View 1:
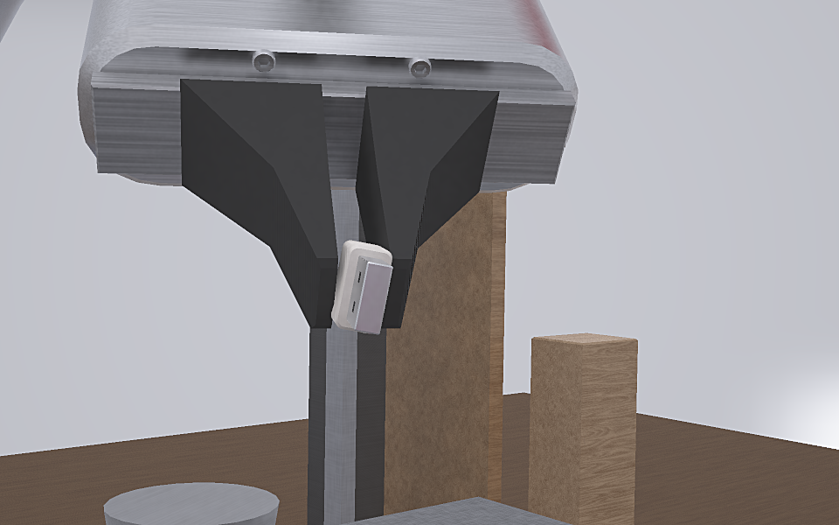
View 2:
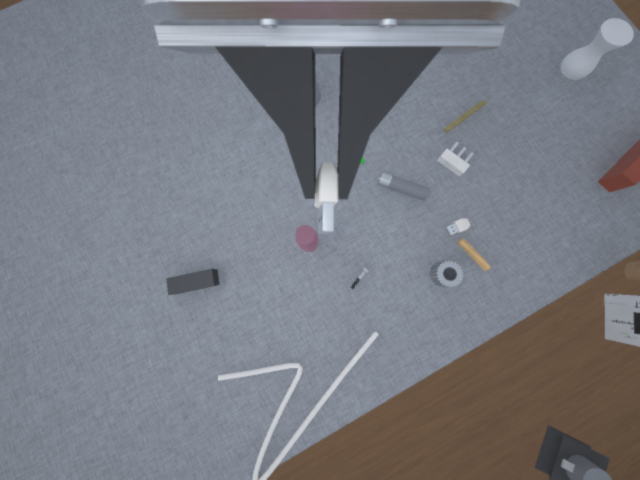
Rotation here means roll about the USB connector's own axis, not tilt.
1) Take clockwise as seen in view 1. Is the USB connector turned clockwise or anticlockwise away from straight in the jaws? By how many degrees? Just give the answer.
Clockwise, 9.9°
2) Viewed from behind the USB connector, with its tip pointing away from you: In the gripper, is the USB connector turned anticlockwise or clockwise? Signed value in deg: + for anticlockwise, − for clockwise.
9.9
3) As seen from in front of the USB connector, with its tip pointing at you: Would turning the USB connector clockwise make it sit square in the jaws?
No
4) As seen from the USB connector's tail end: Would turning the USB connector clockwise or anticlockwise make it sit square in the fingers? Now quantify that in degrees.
Clockwise, 9.9°
